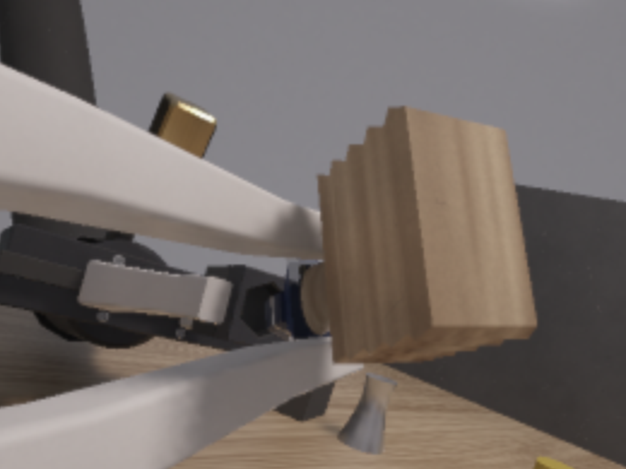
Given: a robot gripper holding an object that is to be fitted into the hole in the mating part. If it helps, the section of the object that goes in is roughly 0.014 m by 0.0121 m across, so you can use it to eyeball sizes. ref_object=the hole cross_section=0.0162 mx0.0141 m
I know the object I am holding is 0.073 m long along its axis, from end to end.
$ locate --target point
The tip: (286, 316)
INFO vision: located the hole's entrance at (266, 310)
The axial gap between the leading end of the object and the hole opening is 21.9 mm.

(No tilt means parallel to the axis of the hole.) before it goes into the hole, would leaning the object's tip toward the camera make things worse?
no

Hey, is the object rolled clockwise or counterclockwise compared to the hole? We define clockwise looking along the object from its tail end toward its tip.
Counterclockwise

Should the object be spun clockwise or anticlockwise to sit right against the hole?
clockwise

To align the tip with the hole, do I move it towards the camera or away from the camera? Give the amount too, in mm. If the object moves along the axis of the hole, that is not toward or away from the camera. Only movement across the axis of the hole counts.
Away, 5.6 mm

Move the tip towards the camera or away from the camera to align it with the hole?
Away

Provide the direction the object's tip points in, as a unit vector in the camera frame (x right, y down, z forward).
[-0.51, 0.23, 0.83]

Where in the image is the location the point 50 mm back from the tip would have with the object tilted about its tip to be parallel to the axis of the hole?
(417, 332)

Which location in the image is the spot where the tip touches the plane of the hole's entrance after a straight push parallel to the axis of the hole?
(248, 311)
